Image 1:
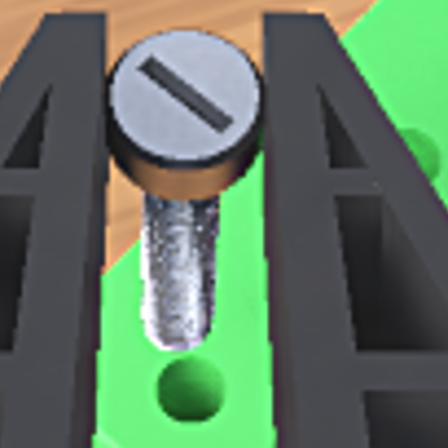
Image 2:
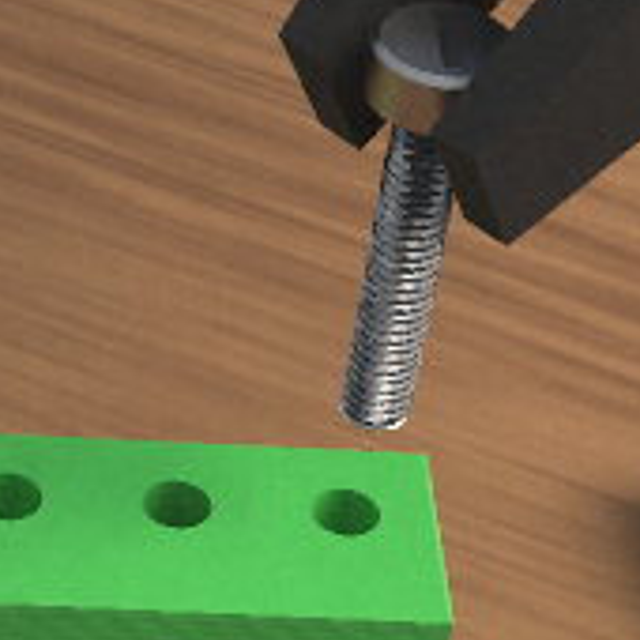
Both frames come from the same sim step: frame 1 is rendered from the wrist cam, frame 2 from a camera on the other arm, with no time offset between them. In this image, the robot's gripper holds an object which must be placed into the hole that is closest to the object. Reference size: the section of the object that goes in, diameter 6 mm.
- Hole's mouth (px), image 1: (191, 389)
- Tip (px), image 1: (177, 320)
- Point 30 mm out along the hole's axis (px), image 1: (191, 226)
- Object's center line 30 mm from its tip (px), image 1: (183, 136)
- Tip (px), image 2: (373, 411)
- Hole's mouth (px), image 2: (345, 512)
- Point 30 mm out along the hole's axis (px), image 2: (405, 232)
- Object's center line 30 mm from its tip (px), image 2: (434, 106)
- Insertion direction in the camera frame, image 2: [-0.07, 0.65, 0.75]
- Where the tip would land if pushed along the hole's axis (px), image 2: (350, 521)
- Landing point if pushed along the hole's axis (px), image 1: (178, 383)
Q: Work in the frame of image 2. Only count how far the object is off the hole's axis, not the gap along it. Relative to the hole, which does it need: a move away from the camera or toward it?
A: away
